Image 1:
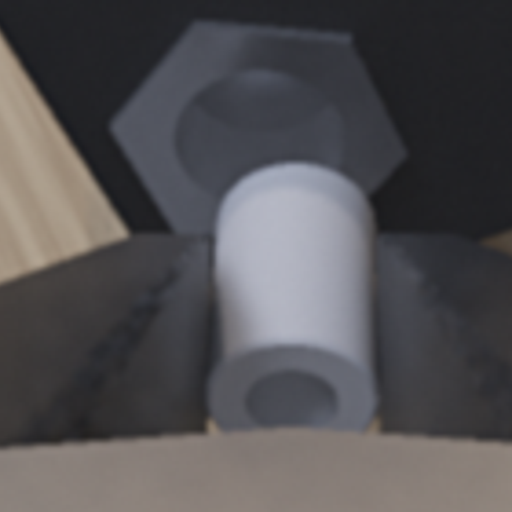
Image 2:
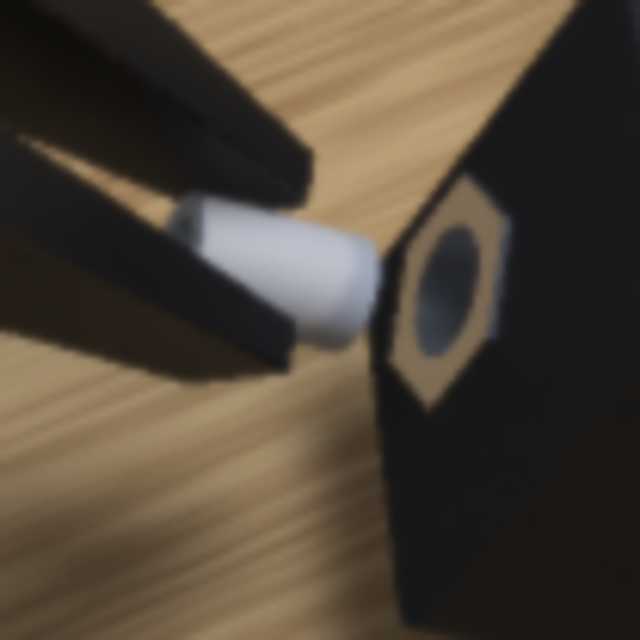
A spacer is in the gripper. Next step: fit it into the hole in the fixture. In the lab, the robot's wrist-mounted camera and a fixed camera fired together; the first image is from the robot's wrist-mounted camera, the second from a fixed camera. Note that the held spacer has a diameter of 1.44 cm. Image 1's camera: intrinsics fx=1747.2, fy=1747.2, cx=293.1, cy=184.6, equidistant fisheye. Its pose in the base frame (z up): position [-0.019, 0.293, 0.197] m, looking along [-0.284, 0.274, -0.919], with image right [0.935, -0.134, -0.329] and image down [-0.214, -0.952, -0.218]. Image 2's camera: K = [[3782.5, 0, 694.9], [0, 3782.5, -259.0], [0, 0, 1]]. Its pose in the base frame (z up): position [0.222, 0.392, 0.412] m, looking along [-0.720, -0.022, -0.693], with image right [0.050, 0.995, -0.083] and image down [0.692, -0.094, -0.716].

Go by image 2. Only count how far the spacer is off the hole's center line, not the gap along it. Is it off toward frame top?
No

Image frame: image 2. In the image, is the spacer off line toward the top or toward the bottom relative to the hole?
Toward the bottom

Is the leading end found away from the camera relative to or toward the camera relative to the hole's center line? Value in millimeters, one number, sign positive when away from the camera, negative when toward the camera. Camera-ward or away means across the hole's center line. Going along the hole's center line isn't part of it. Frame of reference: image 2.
-1

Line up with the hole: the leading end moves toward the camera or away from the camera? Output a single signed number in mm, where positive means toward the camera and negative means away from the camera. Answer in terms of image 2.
-1

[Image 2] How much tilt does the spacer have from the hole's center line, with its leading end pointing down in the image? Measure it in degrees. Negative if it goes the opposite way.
1

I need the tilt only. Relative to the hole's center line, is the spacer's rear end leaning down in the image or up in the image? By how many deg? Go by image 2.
1° up

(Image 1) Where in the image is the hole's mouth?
x=259, y=141

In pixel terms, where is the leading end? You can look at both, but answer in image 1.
x=296, y=227

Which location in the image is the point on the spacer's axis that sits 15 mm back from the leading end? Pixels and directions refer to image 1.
x=293, y=336

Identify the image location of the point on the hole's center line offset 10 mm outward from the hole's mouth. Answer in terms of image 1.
x=257, y=206

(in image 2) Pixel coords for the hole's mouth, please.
x=446, y=290

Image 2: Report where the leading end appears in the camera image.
x=349, y=295

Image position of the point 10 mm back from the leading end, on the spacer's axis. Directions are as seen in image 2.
x=276, y=276

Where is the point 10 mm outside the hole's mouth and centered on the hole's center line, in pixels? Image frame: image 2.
x=374, y=272

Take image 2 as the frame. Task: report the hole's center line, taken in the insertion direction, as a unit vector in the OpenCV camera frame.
[0.85, 0.28, 0.45]

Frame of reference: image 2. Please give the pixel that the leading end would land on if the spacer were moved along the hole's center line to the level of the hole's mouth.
x=443, y=318

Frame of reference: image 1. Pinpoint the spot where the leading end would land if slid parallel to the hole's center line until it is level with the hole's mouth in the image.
x=296, y=141

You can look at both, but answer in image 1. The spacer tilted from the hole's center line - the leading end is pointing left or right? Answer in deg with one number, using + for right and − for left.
1
